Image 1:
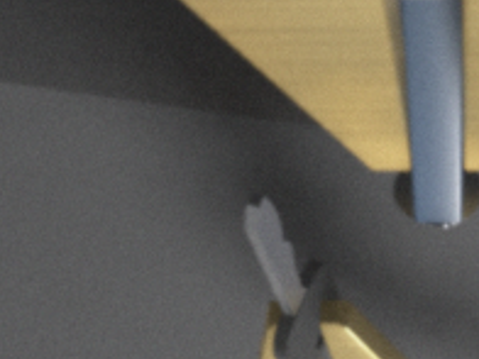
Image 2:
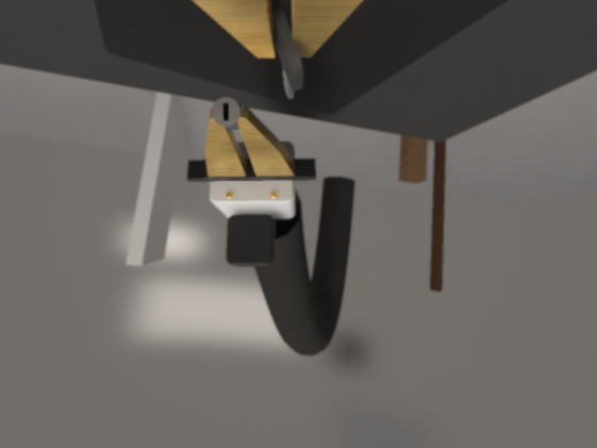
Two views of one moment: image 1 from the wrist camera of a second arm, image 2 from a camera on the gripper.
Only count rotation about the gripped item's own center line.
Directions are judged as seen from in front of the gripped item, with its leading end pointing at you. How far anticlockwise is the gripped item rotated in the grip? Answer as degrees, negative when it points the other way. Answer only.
-20

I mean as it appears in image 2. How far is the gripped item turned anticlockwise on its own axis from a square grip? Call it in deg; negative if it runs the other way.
20

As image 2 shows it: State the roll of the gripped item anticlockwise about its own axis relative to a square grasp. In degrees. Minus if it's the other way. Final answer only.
20

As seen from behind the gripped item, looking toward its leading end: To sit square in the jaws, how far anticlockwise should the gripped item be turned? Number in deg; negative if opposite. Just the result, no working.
-20
